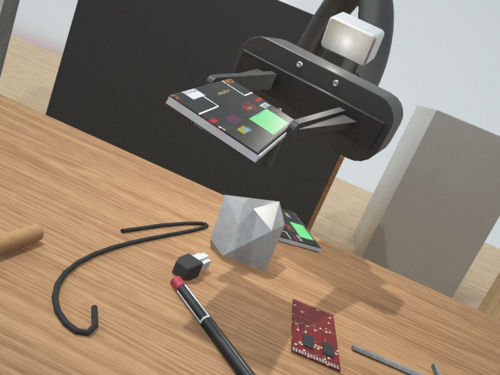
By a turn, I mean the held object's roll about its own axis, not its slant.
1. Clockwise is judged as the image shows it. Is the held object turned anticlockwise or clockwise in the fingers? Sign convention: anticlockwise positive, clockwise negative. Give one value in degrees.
-6.7

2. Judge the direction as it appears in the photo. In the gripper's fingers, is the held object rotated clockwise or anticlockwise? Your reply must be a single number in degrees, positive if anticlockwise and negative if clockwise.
-6.7

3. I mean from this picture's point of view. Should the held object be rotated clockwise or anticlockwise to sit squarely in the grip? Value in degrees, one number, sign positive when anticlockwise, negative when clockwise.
6.7
